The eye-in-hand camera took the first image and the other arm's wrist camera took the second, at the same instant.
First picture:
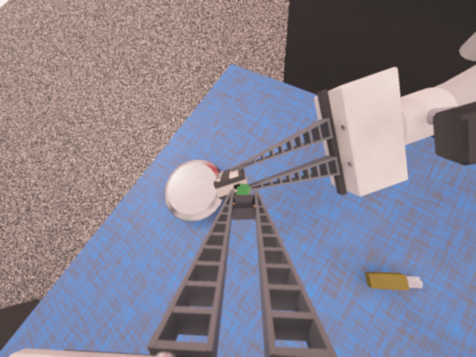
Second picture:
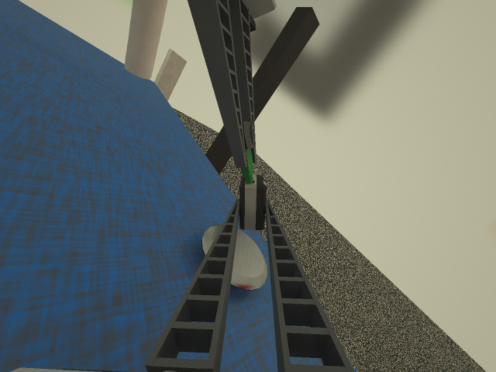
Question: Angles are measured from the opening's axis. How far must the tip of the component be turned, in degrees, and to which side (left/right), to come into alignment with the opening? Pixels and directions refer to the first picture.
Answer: 2 degrees, left
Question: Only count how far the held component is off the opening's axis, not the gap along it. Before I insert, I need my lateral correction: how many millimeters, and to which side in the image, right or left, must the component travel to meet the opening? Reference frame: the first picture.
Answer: 5.8 mm, left
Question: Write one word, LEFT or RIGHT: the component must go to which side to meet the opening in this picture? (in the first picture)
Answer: LEFT
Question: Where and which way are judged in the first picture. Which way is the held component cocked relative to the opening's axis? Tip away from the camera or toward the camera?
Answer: Toward
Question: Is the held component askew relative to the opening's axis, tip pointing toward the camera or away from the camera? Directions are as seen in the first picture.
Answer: Toward
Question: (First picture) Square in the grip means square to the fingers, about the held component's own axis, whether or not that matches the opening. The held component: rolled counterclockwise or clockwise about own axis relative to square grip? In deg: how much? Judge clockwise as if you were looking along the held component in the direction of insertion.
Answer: Hard to tell from this view: probably between 10° clockwise and 18° counterclockwise. A closer look or another angle would help.
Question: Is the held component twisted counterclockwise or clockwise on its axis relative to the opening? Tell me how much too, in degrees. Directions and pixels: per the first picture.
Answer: Unclear from this view: probably between 35° clockwise and 7° clockwise. A closer look or another angle would help.
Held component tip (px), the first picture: [244, 185]
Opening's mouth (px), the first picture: [237, 186]
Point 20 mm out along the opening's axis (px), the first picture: [237, 194]
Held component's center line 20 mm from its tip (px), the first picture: [244, 198]
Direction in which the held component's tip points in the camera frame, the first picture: [0.04, -0.43, 0.90]
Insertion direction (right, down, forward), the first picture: [0.01, -0.26, 0.97]
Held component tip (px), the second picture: [249, 182]
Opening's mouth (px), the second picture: [251, 181]
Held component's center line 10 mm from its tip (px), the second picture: [247, 168]
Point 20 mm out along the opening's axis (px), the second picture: [251, 153]
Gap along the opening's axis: 0.0010 m
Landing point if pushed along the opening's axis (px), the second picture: [249, 184]
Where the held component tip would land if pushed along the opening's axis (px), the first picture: [244, 185]
